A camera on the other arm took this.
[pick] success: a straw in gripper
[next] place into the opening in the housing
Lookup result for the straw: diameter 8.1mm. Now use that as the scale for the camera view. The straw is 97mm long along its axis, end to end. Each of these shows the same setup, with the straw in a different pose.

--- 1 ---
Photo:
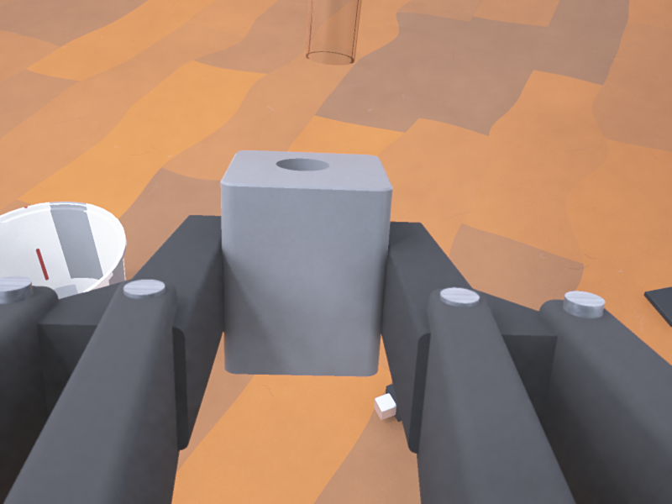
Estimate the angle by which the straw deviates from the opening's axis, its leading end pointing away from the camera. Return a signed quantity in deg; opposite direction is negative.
10
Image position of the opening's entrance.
[302, 164]
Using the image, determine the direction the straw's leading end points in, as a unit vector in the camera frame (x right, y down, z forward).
[-0.10, 0.85, 0.51]

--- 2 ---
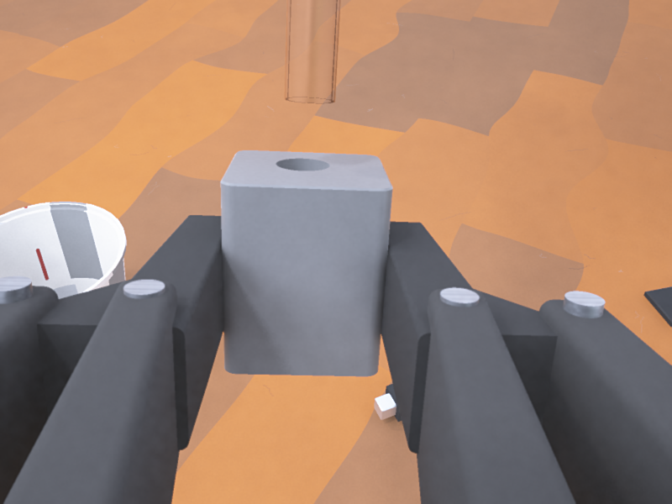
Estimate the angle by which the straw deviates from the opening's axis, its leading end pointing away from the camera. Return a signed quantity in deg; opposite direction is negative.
-1
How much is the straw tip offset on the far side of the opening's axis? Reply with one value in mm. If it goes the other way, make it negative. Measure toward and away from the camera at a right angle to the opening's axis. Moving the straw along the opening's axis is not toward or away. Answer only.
-4
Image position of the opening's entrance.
[302, 164]
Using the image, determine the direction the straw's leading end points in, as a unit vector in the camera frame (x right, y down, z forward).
[-0.06, 0.94, 0.34]

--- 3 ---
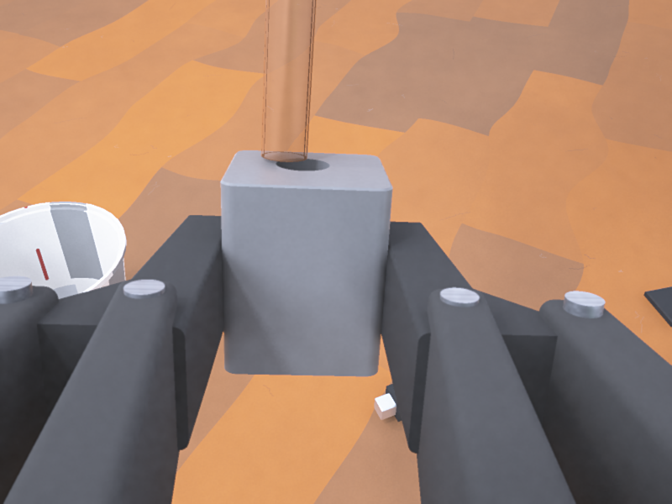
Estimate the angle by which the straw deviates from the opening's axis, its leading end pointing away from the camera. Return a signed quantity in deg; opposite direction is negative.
0
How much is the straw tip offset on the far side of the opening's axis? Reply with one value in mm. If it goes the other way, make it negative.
3
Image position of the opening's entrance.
[302, 164]
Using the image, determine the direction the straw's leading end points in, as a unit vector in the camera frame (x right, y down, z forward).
[-0.07, 0.94, 0.35]
